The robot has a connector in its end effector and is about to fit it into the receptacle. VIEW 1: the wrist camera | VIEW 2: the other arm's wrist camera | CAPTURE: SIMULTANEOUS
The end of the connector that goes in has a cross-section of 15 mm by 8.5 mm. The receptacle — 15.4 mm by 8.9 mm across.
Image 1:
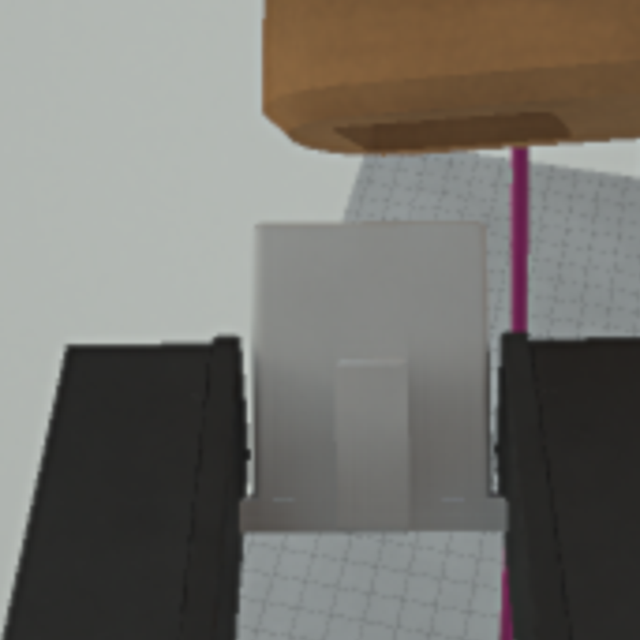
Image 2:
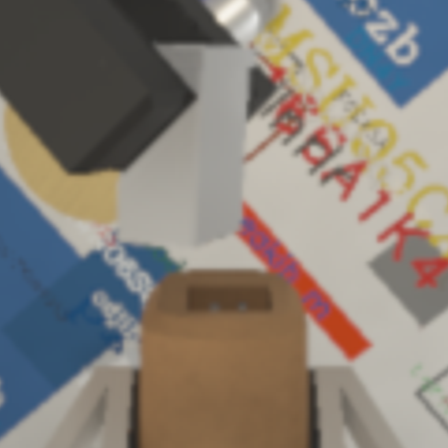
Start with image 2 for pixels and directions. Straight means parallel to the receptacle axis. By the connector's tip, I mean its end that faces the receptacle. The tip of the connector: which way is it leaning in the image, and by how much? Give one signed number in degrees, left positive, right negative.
3°
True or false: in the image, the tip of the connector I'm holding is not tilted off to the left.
False
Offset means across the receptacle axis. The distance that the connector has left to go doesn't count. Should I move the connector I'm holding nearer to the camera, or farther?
I should move it farther.
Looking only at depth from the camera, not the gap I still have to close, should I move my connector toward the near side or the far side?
Toward the far side.
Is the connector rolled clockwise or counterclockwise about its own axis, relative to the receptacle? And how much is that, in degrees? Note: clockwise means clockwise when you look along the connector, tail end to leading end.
19° clockwise
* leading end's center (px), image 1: (369, 228)
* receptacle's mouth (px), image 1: (455, 132)
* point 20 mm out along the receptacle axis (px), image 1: (459, 425)
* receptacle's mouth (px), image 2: (228, 297)
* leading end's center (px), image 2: (181, 236)
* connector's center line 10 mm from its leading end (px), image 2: (185, 138)
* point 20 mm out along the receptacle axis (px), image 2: (228, 108)
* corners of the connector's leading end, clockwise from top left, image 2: (113, 242), (168, 224), (243, 231), (195, 250)
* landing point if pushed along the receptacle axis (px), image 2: (181, 305)
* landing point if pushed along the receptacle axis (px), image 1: (369, 123)
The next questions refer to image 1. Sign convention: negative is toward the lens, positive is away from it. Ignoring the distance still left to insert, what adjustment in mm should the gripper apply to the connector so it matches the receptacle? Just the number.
3
